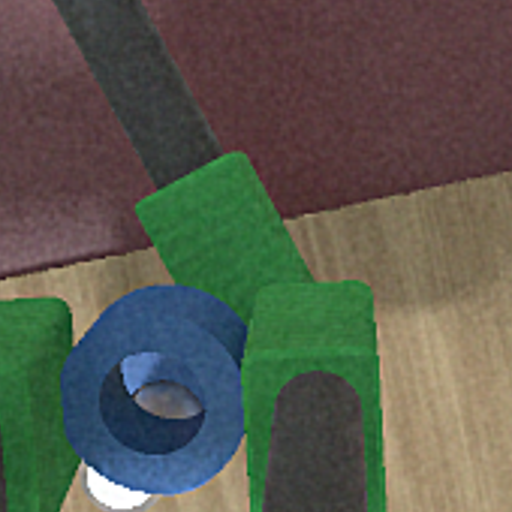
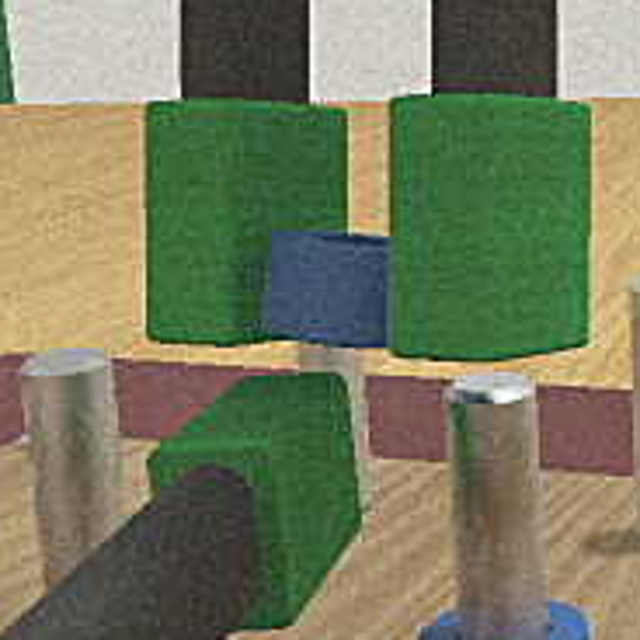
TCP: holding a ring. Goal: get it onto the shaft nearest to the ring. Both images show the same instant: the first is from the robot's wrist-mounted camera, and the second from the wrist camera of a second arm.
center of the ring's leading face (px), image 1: [172, 370]
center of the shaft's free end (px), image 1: [121, 473]
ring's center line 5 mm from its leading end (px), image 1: [160, 391]
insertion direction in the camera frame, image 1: [0.01, -0.03, 1.00]
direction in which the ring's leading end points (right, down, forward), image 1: [0.07, -0.21, 0.97]
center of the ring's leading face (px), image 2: [356, 335]
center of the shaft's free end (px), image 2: [489, 381]
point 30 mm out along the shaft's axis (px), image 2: [470, 41]
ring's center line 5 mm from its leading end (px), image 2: [363, 276]
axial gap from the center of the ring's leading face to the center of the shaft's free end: 6.0 mm
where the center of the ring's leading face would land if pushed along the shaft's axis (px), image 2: [361, 404]
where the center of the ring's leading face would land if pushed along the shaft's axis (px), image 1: [182, 359]
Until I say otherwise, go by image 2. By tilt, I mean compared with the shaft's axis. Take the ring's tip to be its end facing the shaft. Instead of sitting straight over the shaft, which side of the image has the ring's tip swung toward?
Left
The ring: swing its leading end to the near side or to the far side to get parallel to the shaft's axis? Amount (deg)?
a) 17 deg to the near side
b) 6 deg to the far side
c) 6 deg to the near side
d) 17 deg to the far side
b
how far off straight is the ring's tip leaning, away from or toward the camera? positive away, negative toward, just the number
-6°
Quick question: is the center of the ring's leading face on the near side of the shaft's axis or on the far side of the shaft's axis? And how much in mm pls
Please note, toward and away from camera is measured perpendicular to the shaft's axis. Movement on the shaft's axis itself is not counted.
near side, 4.0 mm
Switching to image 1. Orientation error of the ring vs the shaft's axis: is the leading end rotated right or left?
right
